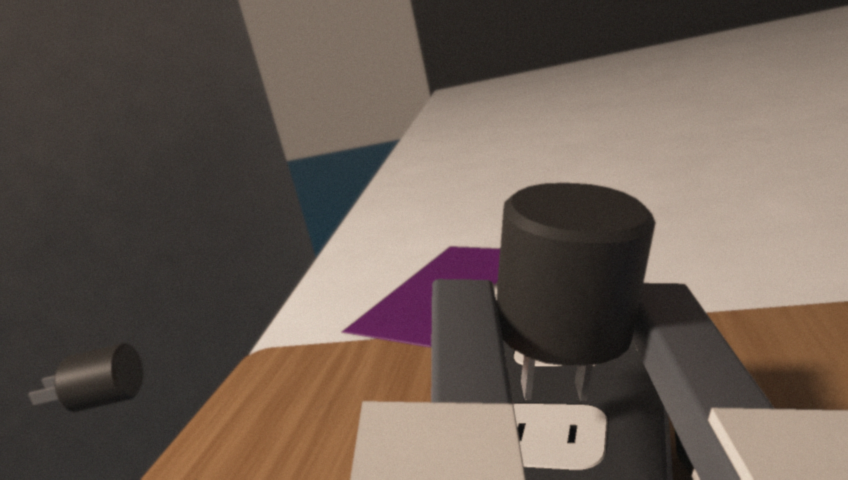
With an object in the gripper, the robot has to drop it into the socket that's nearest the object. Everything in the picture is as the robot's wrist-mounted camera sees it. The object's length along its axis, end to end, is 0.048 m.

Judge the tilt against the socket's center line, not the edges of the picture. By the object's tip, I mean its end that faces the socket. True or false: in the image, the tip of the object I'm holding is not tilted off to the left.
False
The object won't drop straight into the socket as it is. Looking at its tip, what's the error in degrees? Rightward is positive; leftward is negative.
-13°
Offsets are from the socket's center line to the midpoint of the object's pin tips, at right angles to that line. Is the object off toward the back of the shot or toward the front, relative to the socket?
Toward the front
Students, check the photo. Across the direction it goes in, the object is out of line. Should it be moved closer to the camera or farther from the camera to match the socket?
Farther
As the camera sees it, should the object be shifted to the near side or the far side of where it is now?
the far side
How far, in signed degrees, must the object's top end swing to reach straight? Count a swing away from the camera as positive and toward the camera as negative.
+5°
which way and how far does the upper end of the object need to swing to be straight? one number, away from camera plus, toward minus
+5°
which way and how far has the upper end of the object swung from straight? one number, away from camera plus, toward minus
-5°
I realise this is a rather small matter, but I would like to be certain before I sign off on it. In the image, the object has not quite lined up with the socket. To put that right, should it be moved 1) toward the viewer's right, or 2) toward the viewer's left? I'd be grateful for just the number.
2
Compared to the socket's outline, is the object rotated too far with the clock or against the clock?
against
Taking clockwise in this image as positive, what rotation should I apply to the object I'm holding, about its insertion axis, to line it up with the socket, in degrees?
+17°
